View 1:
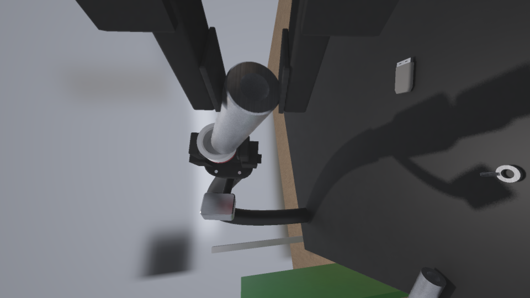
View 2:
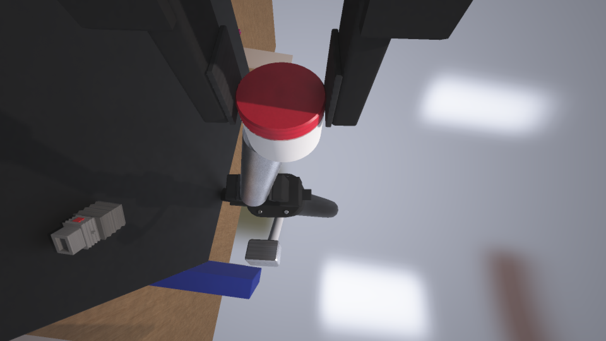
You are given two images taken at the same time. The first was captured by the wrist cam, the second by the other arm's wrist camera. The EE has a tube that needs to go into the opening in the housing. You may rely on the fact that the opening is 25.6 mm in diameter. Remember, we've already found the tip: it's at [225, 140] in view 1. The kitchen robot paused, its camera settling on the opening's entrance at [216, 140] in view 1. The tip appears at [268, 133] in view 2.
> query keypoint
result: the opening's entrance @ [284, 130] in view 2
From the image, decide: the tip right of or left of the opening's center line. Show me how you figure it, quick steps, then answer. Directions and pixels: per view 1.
Tip at [225, 140], opening at [216, 140]
Gap along the axis ≈ 3.3 mm
Pushed straight in, it lands at [225, 141]
Its miss has a component of 9.2 px right
Scale that way ≈ 1.07 px/mm
Offset = 9.2 / 1.07 = 8.6 mm
Answer: Right
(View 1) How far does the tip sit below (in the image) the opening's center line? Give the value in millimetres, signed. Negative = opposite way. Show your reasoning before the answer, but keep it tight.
Tip at [225, 140], opening at [216, 140]
Gap along the axis ≈ 3.3 mm
Pushed straight in, it lands at [225, 141]
Its miss has a component of 0.5 px down in the image
Scale that way ≈ 1.03 px/mm
Offset = 0.5 / 1.03 = 0.5 mm
Answer: 0.5
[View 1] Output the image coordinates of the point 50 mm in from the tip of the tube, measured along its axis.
[234, 123]
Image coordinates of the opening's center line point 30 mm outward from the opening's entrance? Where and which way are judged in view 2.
[287, 158]
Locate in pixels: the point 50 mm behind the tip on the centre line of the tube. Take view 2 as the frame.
[259, 172]
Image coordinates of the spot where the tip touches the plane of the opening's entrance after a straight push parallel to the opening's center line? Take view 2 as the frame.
[267, 129]
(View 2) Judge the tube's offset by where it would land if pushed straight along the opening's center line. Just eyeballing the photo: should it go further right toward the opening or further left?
It should go further right.
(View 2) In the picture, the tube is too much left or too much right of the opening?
Too much left
